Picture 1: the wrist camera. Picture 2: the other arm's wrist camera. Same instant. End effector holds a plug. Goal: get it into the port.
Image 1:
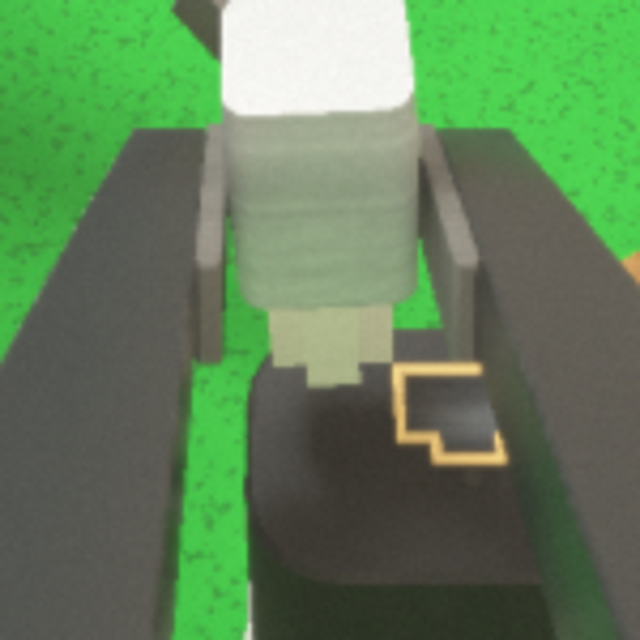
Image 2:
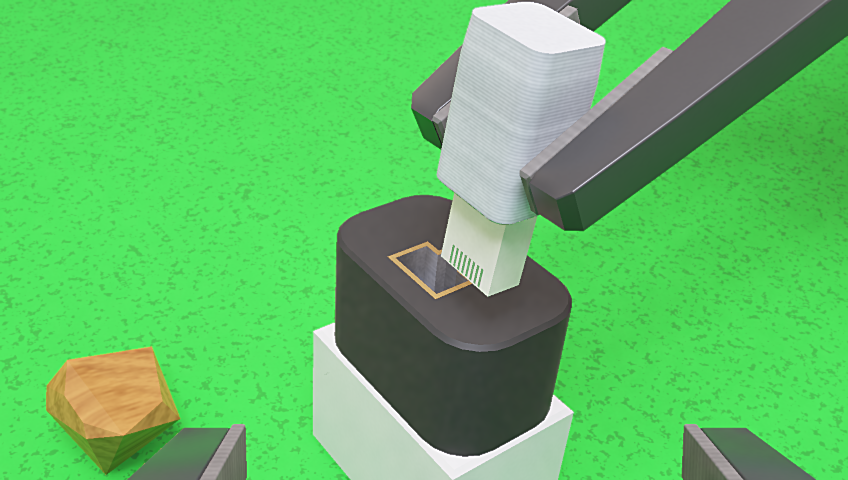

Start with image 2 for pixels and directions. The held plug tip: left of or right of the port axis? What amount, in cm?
Right, 0.8 cm

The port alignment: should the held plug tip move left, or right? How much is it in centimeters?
Left, 0.8 cm

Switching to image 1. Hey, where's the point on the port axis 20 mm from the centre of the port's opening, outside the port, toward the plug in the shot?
(474, 272)

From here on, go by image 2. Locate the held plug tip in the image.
(479, 271)

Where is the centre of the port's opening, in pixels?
(431, 269)

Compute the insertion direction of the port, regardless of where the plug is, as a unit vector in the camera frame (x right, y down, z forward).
[-0.07, 0.81, 0.58]

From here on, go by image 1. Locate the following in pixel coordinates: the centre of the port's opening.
(463, 403)

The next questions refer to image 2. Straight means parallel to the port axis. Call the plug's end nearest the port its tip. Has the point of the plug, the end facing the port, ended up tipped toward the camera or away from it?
Toward the camera

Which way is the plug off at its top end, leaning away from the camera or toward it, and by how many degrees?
Away from the camera, 2°

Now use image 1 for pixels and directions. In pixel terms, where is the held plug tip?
(331, 335)

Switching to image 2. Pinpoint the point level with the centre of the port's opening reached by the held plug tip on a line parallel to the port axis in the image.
(473, 314)

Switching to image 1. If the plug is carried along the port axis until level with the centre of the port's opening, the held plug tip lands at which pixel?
(331, 390)

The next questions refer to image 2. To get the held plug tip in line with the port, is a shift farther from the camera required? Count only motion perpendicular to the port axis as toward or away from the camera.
Yes

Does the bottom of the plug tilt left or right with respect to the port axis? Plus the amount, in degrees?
Left, 5°

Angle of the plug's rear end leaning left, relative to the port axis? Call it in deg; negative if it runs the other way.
-5

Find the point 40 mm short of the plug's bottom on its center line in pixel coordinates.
(536, 36)

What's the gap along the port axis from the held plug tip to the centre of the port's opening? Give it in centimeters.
0.9 cm

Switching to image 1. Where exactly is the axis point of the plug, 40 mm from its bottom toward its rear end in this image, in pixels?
(315, 60)

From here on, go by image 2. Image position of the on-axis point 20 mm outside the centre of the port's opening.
(440, 171)

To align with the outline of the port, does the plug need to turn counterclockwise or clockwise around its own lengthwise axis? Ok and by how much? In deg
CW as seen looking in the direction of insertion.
Clockwise, 1°
